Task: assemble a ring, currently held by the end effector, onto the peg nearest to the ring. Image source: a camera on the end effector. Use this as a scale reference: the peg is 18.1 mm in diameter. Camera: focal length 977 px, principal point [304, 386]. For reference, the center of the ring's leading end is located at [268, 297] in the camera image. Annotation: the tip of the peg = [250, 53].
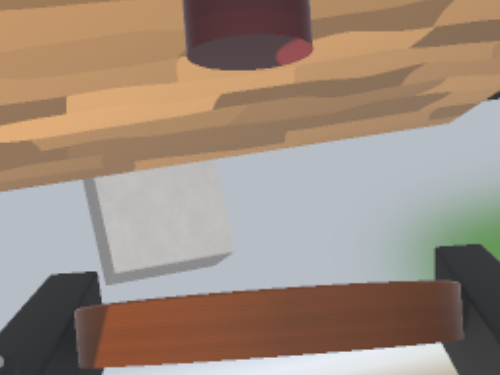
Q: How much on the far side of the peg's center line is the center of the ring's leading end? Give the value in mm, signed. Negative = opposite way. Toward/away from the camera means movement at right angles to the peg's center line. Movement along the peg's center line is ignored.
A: -1.1
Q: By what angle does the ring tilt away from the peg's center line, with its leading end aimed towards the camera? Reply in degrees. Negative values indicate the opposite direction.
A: 0
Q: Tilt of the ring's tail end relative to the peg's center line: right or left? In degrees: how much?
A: 0°
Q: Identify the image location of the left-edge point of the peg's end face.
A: [186, 57]
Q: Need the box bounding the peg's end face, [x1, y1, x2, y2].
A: [187, 34, 313, 70]
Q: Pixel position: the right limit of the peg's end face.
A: [313, 49]
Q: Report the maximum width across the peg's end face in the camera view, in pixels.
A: 126 px
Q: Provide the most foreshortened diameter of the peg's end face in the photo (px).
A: 35 px
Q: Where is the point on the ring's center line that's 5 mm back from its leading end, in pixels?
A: [271, 331]
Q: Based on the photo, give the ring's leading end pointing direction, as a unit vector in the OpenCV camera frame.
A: [-0.07, -1.00, -0.06]
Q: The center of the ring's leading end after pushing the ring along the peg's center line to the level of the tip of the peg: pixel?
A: [250, 51]
